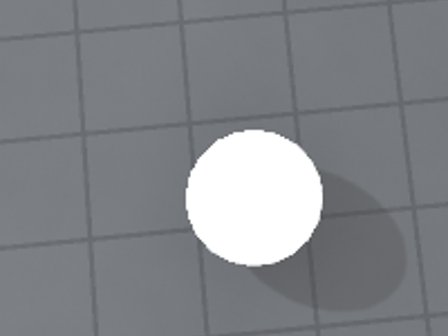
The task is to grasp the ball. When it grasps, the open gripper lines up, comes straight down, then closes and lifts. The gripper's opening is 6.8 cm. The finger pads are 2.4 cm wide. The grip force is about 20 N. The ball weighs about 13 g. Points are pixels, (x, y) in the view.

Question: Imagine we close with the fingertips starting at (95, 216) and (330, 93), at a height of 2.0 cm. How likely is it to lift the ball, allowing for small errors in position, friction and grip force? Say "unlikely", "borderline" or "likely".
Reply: borderline
